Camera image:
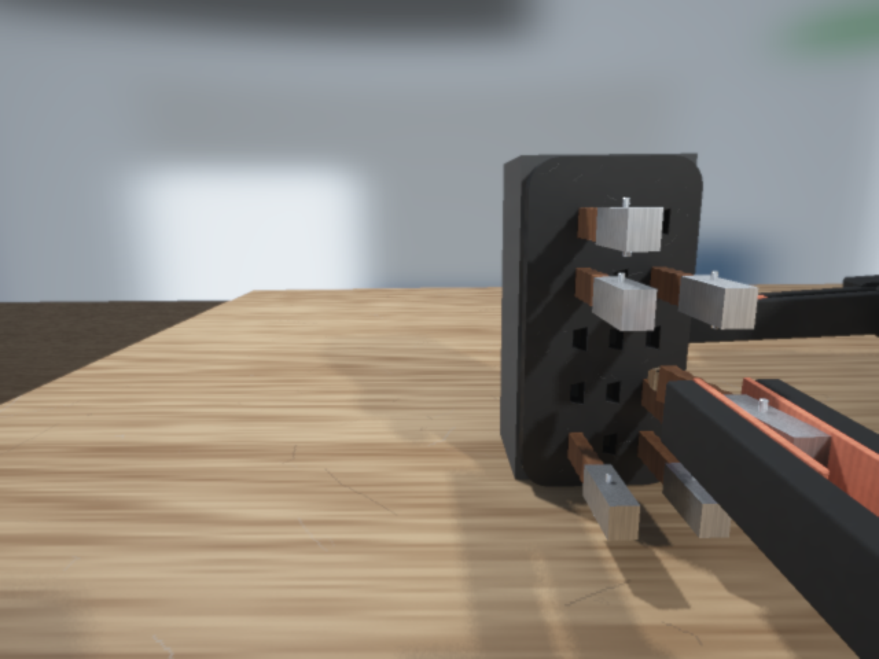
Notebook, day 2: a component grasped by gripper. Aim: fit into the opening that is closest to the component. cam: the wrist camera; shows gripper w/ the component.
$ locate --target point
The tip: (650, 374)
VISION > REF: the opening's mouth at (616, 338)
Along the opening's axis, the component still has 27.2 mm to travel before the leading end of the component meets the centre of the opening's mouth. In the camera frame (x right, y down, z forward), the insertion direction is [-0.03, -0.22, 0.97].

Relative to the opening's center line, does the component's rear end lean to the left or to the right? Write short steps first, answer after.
Tip at (650, 374)
10 mm back along its center line: (674, 387)
If it were straight, that would be at (669, 388)
The difference has a component of 5.1 px to the right
At about 4.51 px/mm, that's 5.1 / 4.51 = 1.1 mm
Its rear end leans asin(1.1 / 10) = 6° that way, so its tip points to the left
Answer: right
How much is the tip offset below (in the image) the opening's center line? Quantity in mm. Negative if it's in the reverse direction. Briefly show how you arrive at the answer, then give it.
Tip at (650, 374), opening at (616, 338)
Gap along the axis ≈ 27.2 mm
Pushed straight in, it lands at (612, 345)
Its miss has a component of 7.0 px toward the bottom of the picture
Scale that way ≈ 3.41 px/mm
Offset = 7.0 / 3.41 = 2.1 mm
Answer: 2.1
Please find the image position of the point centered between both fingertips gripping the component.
(716, 408)
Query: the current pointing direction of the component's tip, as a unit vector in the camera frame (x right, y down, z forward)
[-0.14, -0.21, 0.97]
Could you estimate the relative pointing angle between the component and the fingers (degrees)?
7
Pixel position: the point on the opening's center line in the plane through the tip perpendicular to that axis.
(655, 366)
